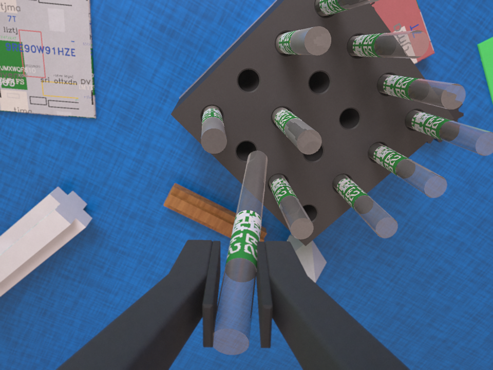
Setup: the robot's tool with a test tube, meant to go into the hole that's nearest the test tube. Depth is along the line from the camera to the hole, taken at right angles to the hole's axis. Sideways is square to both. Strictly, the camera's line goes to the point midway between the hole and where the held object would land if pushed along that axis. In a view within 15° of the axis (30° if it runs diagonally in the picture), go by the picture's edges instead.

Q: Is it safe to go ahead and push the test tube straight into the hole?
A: No. Swing the test tube's rear end 14 degrees to the right and 6 degrees nearer to the camera, pivoting on its tip. Shift the test tube 3.2 mm to the left. Then slide it straight in.
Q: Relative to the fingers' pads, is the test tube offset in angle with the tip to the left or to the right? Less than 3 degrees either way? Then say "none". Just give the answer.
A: Right
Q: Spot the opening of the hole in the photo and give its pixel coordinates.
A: x=246, y=151
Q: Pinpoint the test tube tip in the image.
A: x=257, y=158
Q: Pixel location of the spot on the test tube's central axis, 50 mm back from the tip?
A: x=246, y=232
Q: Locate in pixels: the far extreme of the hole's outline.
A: x=250, y=160
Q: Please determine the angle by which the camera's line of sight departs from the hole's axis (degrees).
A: 15 degrees
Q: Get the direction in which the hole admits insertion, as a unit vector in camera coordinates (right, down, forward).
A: [-0.09, -0.32, 0.94]
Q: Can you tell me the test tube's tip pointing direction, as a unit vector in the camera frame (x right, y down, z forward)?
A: [0.09, -0.49, 0.87]
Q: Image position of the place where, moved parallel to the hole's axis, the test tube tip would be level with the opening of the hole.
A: x=252, y=148
